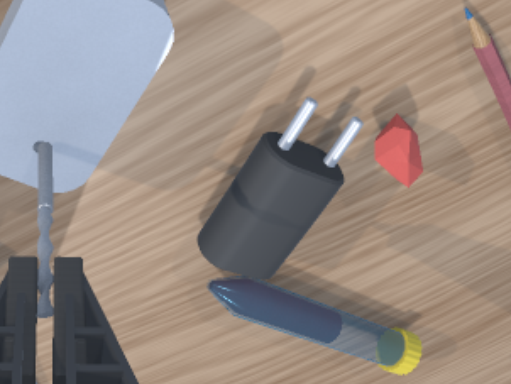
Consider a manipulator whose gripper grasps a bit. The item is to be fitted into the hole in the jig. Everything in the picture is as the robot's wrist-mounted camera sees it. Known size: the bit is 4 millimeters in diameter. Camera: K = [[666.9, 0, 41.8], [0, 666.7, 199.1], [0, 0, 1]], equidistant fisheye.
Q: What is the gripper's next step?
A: Shift the bit 1.4 mm left and 1.6 mm to the far side. Then guide it straight in.
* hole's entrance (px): [40, 147]
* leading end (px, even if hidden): [45, 146]
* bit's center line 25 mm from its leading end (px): [45, 203]
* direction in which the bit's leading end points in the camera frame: [0.00, -0.64, 0.77]
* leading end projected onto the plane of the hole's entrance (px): [45, 143]
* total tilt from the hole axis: 1 deg
